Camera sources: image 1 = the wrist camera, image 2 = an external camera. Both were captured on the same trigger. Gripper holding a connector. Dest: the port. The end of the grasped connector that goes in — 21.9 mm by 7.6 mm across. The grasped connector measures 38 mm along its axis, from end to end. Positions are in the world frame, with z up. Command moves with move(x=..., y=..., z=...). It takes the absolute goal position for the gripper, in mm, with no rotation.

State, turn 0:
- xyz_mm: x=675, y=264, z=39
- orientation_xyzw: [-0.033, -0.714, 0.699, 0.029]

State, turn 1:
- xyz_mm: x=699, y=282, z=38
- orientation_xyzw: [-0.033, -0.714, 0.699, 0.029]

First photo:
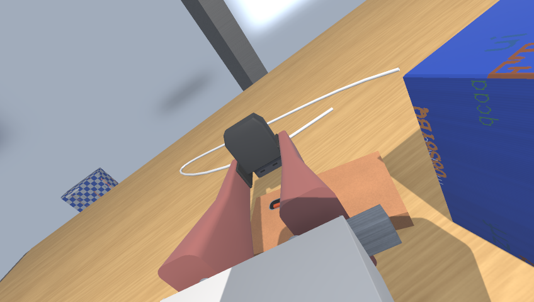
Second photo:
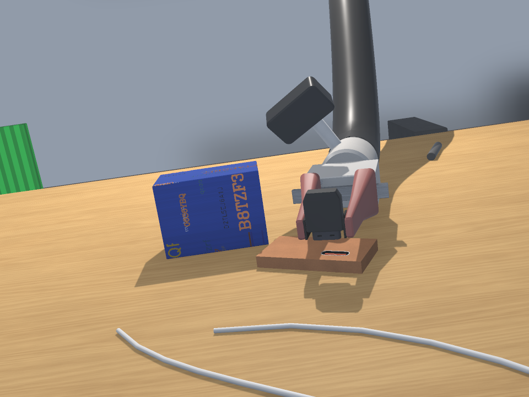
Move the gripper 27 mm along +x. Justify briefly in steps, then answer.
Now at x=699, y=282, z=38
Move by x=27, y=0, z=0
x: 699 + 27 = 726
y: 282 + 0 = 282
z: 38 + 0 = 38
So: move(x=726, y=282, z=38)
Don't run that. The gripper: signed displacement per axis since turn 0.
x=24, y=18, z=-1
